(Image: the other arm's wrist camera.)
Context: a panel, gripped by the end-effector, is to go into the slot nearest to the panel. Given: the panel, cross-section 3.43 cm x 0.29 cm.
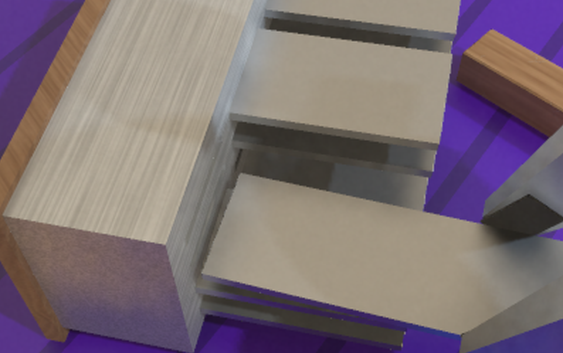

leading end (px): (221, 224)
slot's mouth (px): (208, 214)
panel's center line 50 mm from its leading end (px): (403, 265)
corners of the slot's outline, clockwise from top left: (224, 161), (225, 169), (191, 272), (190, 264)
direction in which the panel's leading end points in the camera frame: [-0.96, -0.22, 0.17]
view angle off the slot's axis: 77 deg
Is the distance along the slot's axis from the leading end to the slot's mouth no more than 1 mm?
no
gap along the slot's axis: 3.7 mm
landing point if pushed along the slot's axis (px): (208, 221)
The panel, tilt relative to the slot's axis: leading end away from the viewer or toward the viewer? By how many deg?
away, 1 deg
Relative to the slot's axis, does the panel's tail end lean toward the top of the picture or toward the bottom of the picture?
down
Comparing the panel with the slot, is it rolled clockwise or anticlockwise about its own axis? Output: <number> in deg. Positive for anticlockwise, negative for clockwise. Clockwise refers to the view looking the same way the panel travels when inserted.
0
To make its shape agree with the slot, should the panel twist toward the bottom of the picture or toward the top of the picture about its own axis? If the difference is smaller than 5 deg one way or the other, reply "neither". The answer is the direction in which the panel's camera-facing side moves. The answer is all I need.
neither
